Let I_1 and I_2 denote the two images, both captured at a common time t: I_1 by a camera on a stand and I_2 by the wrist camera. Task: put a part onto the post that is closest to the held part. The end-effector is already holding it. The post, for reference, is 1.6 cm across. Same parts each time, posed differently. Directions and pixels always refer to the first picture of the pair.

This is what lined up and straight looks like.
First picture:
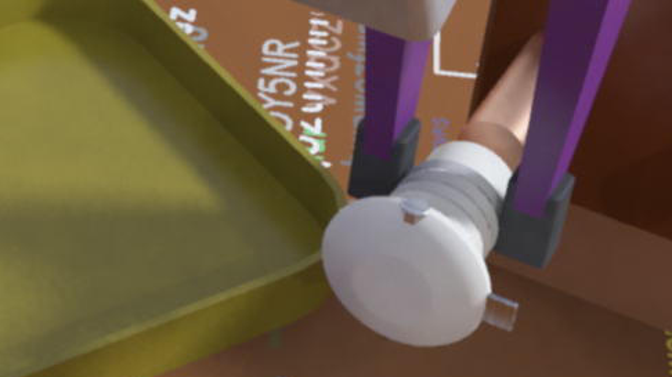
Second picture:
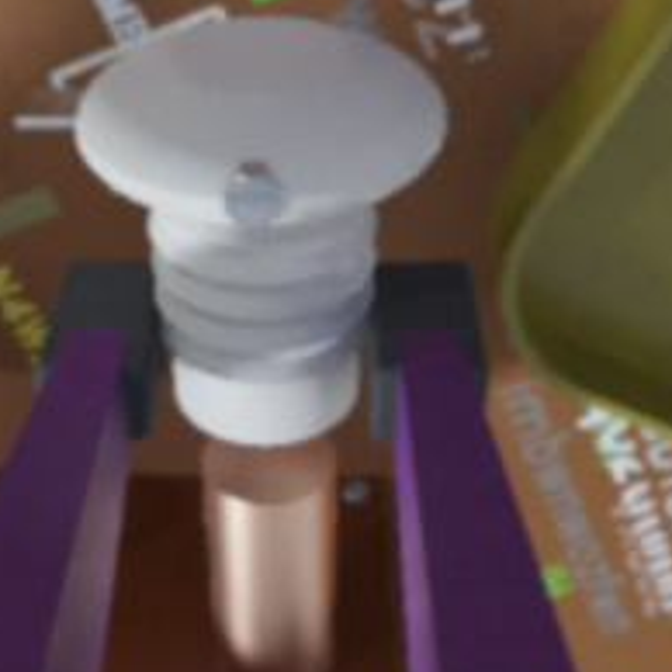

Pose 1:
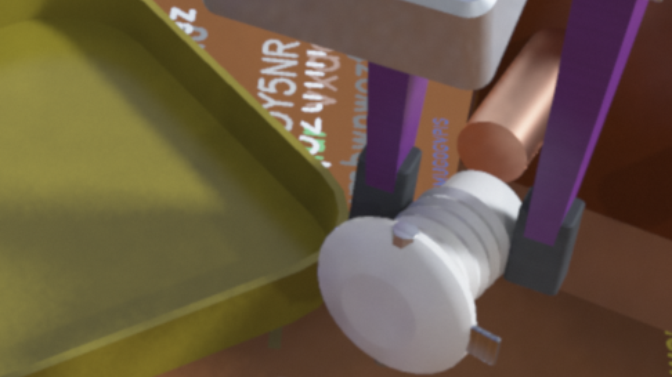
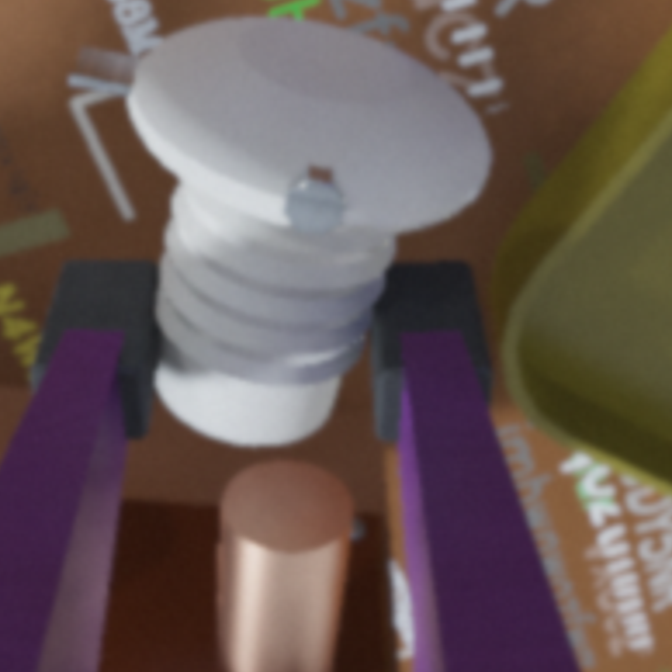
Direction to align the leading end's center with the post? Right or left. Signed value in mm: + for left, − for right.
6.3
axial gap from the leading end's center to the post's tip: 18.1 mm
